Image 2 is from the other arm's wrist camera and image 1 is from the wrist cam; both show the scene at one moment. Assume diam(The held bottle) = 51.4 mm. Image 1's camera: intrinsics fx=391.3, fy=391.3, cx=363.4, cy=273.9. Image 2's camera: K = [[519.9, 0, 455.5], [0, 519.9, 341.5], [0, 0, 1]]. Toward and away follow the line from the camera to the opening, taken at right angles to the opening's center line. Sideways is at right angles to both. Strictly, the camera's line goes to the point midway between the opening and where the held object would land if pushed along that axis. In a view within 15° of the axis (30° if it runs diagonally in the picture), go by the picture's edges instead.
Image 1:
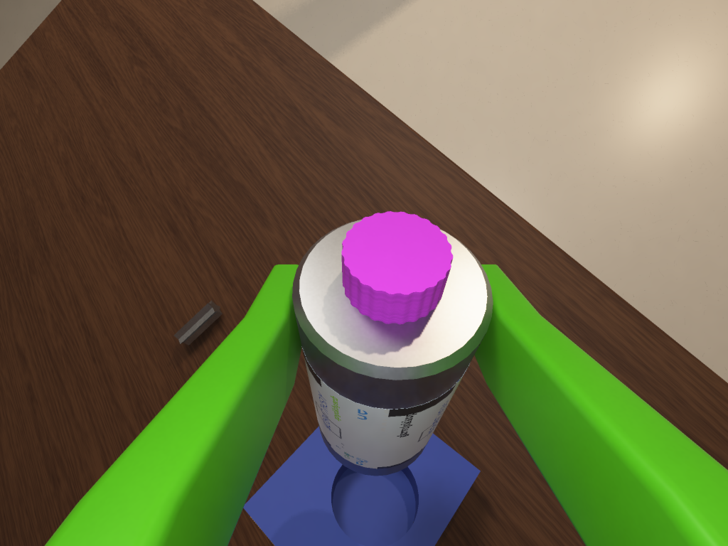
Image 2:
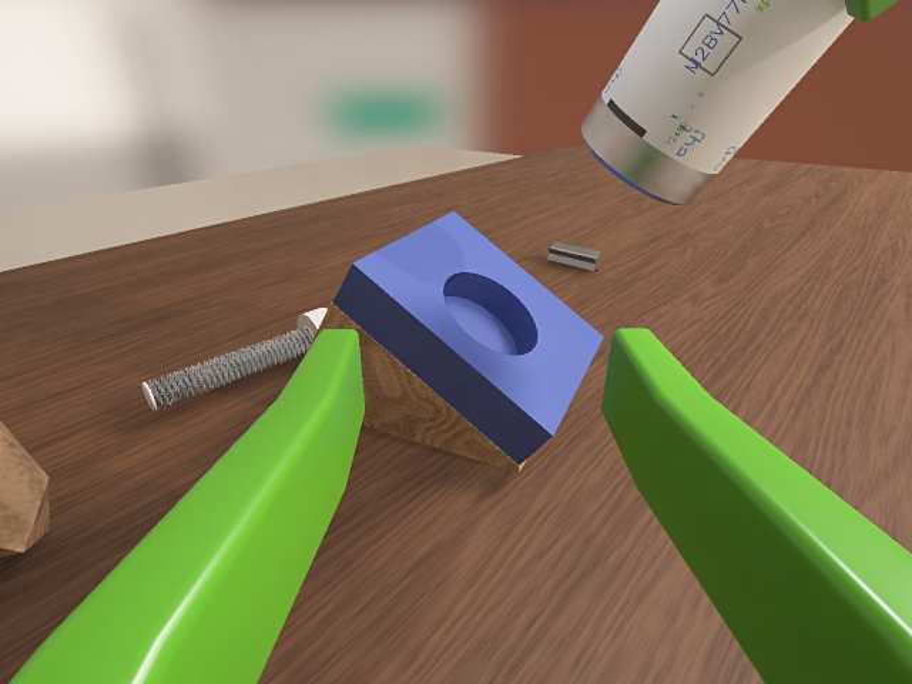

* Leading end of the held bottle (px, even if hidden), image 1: (375, 414)
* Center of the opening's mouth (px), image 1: (374, 494)
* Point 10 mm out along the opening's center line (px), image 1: (375, 490)
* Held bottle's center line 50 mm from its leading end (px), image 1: (381, 367)
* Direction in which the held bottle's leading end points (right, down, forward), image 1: [-0.02, 0.62, 0.78]
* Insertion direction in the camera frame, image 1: [-0.01, 0.68, 0.73]
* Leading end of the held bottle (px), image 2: (634, 165)
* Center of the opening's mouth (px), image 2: (492, 311)
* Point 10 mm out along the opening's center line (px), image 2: (503, 297)
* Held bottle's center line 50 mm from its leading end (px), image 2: (734, 33)
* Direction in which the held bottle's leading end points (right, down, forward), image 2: [-0.42, 0.63, 0.65]
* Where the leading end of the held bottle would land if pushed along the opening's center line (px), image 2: (511, 314)
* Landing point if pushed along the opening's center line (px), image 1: (370, 473)

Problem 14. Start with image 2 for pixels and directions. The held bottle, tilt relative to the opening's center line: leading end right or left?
Right

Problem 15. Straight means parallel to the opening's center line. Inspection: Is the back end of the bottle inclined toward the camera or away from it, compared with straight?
The back end is inclined 3.4° toward the camera.

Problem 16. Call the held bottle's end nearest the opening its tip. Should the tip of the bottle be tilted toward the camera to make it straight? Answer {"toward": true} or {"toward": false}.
{"toward": true}

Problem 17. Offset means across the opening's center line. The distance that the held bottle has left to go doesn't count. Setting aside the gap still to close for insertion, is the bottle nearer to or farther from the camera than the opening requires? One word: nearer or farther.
farther

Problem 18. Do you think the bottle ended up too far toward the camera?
No
